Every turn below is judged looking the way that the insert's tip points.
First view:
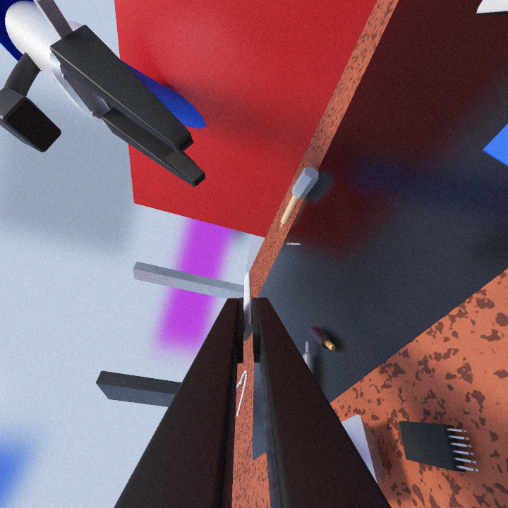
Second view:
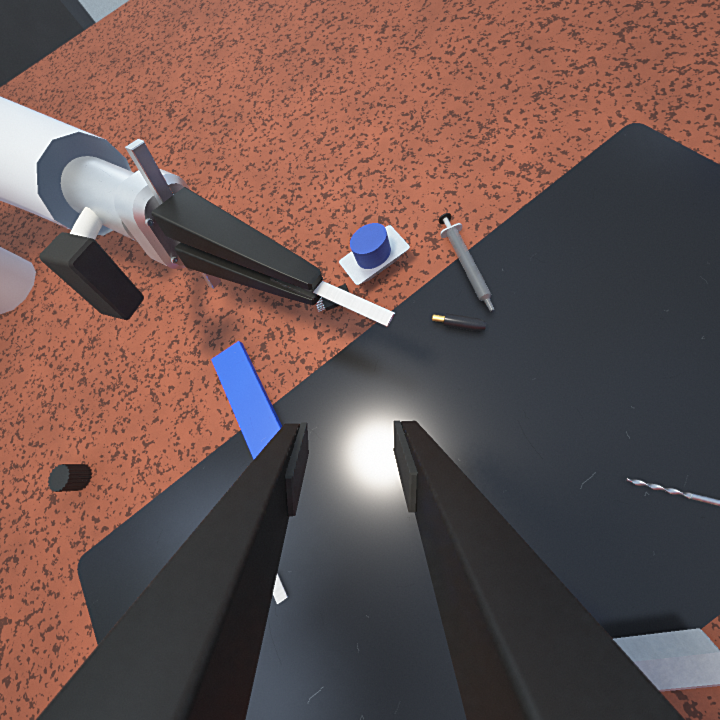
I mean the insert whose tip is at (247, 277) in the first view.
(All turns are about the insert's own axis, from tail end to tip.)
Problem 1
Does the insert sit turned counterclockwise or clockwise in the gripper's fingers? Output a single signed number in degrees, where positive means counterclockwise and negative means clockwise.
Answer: -17

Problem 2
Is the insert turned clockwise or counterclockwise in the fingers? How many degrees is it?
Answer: clockwise, 17 deg
